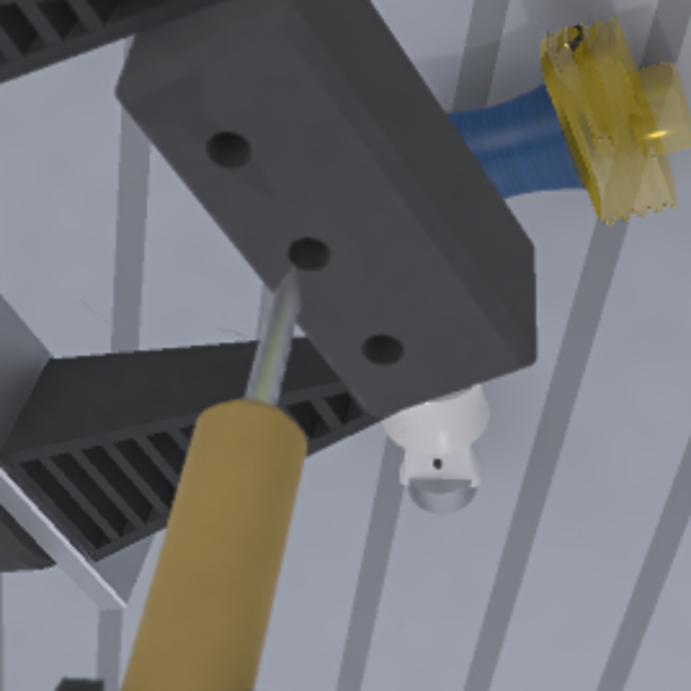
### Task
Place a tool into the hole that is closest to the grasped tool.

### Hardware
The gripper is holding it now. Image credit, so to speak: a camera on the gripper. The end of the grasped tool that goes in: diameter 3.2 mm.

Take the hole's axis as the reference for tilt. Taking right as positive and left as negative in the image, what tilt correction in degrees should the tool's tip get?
-3°
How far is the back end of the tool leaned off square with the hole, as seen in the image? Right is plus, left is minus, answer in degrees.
-3°
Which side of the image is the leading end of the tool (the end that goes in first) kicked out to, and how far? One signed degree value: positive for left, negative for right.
-3°
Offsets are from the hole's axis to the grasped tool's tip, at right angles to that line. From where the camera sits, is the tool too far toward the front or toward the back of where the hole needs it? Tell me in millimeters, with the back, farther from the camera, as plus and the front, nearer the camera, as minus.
-3.1 mm
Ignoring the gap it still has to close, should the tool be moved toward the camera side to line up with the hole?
No
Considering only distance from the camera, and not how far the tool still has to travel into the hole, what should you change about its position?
Move it farther from the camera
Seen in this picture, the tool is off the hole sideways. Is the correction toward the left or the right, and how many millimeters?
Toward the right, 1.4 mm
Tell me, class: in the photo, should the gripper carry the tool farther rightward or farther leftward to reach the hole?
It should carry it farther rightward.
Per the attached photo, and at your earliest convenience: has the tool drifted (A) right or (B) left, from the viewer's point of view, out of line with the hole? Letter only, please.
B
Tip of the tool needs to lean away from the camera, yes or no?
Yes
